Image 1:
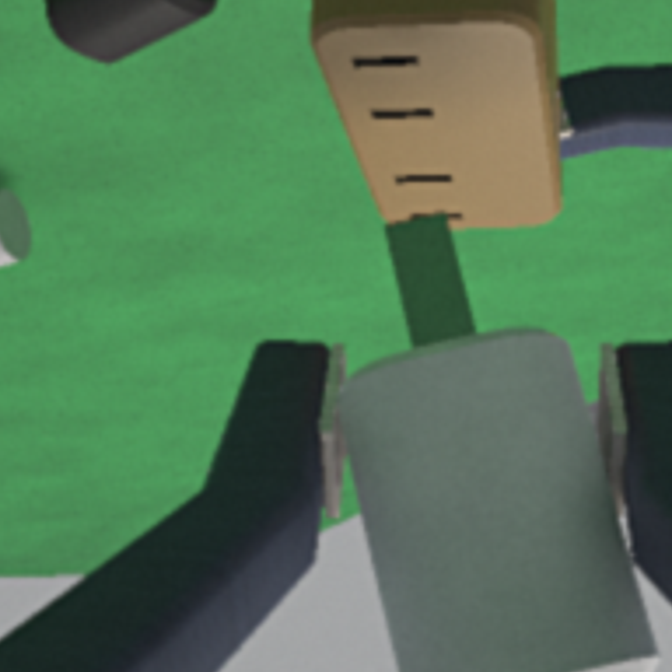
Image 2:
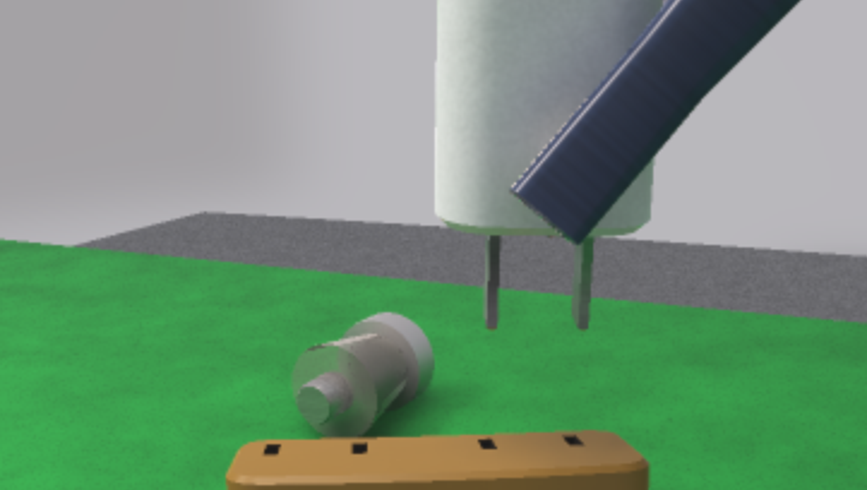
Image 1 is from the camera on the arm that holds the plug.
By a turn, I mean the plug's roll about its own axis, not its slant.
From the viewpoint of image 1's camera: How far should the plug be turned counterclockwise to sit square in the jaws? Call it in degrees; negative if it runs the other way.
-3
